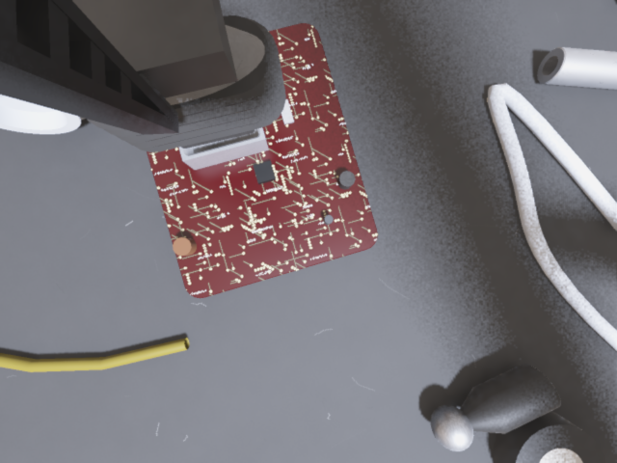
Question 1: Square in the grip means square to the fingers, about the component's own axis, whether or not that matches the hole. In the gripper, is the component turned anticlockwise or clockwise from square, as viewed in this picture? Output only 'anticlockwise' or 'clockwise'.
anticlockwise

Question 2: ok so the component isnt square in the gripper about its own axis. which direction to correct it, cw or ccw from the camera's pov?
cw

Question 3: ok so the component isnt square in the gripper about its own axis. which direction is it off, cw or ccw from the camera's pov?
ccw

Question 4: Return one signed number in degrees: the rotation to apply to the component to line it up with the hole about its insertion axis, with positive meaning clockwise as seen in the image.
-3.2

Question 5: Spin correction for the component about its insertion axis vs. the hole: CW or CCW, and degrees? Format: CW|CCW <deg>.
CCW 3.2

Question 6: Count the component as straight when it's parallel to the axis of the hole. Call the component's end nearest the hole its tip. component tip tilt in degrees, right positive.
3.3
